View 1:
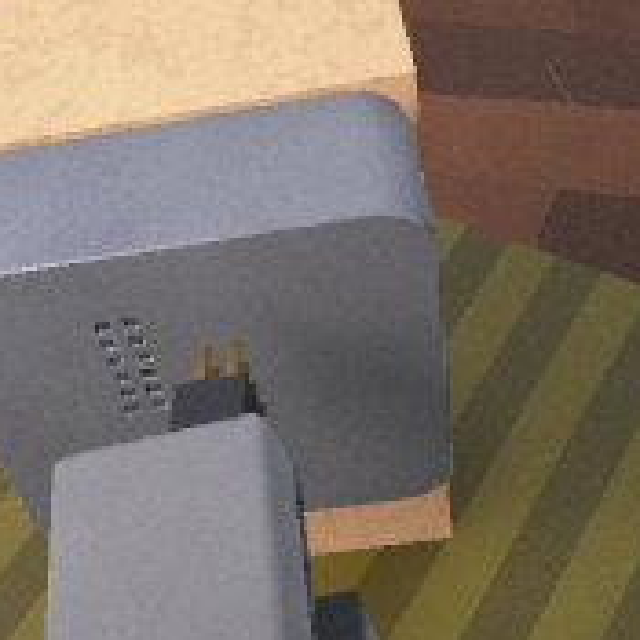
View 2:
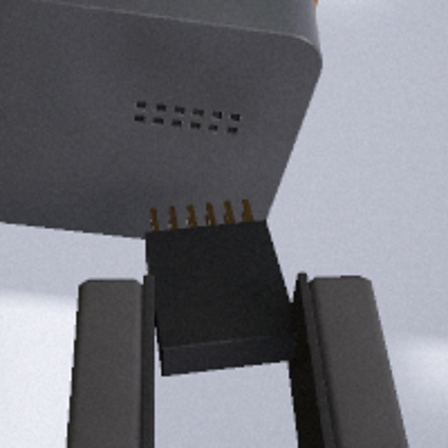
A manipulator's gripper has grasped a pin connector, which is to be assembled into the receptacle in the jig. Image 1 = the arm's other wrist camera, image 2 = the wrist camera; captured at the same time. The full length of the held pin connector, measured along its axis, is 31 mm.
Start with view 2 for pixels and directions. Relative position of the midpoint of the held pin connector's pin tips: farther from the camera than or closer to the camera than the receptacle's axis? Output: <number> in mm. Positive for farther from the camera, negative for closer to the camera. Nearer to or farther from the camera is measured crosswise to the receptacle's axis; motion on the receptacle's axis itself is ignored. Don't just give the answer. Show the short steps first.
View 2: tip at (199, 211), receptacle at (186, 118)
View 1: tip at (242, 398), receptacle at (132, 368)
Let g be the gap along the axis, d the offset away from view 2's camera, and s the offset to the right in view 2
s ≈ 2.7 mm
In view 2 it looks 17.5 mm out along the axis: 0.71 g + 0.71 d - 0.01 s = 17.5
In view 1 it looks 3.8 mm out along the axis: 0.8 g - 0.2 d - 0.56 s = 3.8
Solving: g = 10.2 mm, d = 14.4 mm
Answer: 14.4
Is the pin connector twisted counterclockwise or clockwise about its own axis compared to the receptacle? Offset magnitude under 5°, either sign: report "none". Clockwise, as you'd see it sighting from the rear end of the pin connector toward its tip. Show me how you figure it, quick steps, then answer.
Across its tip, its midline runs from (150, 216) to (247, 206)
Matched to the receptacle, that would run from (150, 212) to (246, 211)
So it's rolled about 8° counterclockwise
Answer: Counterclockwise
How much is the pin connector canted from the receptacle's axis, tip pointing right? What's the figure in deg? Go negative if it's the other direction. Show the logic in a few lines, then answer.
Tip at (199, 211)
30 mm back along its center line: (228, 349)
If it were straight, that would be at (196, 357)
The difference has a component of 31.7 px right
At about 6.21 px/mm, that's 31.7 / 6.21 = 5.1 mm
Its rear end leans asin(5.1 / 30) = 10° that way, so its tip points left
Answer: -10
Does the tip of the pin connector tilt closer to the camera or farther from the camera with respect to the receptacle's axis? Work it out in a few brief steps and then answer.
If it were straight, the pin connector would be seen about 52° from end-on
It's seen about 48° from end-on
Its rear end leans 52 - 48 = 4° closer to the camera, so its tip points farther from the camera
Answer: Farther
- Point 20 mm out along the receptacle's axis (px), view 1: (135, 508)
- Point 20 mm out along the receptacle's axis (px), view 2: (184, 202)
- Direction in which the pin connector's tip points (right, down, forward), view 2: [-0.13, -0.64, 0.76]
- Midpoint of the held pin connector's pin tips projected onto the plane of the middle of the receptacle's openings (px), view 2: (199, 170)
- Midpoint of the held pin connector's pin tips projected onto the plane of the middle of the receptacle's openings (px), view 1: (236, 328)
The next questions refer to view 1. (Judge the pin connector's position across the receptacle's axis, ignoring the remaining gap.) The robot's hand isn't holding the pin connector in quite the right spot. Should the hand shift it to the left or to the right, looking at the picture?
It should shift it to the left.
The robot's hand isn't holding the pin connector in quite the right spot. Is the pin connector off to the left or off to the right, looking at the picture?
It's off to the right.
